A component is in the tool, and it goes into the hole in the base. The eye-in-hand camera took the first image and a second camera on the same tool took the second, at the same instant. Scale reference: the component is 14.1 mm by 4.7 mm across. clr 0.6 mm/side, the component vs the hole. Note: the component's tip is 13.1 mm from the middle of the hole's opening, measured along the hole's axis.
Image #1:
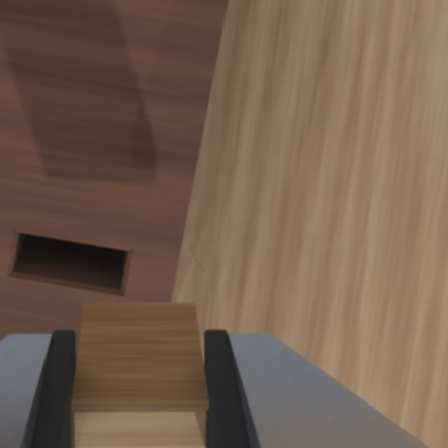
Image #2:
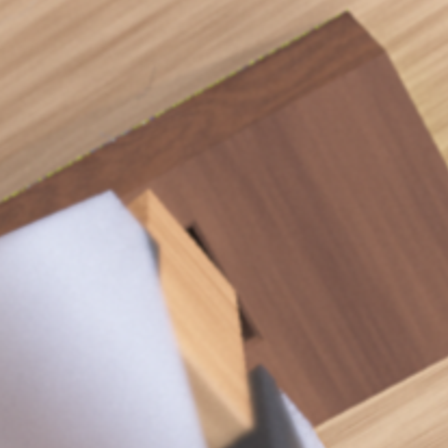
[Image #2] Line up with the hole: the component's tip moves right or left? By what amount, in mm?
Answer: right, 2 mm
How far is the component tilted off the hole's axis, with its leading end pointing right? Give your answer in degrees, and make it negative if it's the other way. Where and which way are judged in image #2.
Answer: 2
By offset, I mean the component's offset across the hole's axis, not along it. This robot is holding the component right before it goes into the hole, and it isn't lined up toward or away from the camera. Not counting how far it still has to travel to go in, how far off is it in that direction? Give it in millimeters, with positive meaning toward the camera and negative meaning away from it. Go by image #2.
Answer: +10 mm
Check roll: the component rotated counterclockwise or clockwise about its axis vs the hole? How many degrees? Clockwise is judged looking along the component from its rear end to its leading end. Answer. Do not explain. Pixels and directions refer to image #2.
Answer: counterclockwise, 10 degrees
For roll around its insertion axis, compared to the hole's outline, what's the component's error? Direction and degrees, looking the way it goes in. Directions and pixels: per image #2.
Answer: Counterclockwise 10°
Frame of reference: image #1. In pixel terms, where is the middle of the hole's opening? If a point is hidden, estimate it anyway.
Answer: (69, 262)
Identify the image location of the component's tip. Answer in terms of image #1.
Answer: (139, 319)
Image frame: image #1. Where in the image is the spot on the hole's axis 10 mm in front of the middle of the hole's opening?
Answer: (64, 287)
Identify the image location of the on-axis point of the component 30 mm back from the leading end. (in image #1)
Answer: (140, 417)
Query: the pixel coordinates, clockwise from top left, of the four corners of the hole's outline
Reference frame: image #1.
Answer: (18, 233), (128, 252), (121, 291), (12, 273)
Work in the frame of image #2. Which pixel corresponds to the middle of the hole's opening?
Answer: (202, 295)
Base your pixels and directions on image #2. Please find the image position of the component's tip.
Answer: (174, 252)
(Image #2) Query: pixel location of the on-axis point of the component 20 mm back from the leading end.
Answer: (176, 325)
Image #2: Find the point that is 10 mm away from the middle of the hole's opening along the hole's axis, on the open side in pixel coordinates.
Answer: (208, 328)
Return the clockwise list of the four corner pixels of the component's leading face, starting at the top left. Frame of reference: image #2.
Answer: (113, 215), (148, 188), (234, 289), (199, 316)
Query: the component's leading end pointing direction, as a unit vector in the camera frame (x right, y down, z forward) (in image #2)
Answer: [0.01, -0.21, 0.98]
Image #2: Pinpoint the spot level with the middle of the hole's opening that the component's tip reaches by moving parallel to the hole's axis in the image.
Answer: (169, 214)
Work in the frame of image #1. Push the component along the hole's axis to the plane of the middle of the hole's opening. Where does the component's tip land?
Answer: (141, 284)
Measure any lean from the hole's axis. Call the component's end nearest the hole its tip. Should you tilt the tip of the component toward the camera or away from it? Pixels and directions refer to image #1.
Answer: toward
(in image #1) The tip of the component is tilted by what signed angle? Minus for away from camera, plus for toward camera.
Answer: -2°
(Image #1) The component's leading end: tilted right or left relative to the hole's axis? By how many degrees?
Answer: left, 1 degree
